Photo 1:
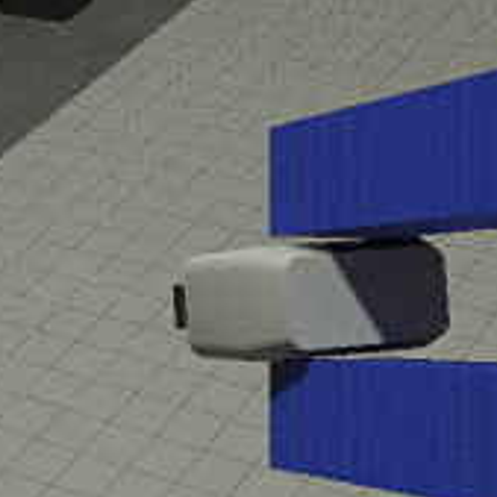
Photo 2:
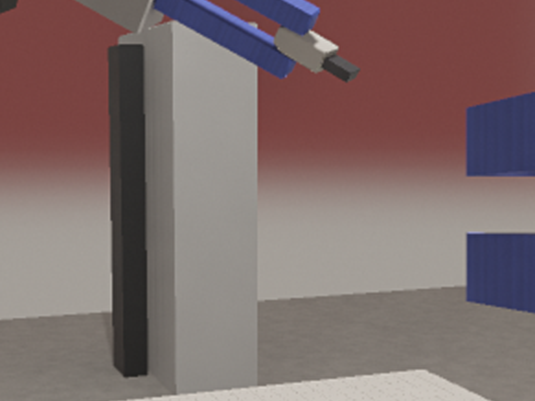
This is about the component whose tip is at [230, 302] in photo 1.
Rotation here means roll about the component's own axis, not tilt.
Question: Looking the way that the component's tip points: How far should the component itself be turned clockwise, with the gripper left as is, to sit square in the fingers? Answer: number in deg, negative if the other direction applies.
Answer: 5

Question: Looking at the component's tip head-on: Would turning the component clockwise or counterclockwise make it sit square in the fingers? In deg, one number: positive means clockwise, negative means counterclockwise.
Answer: -5
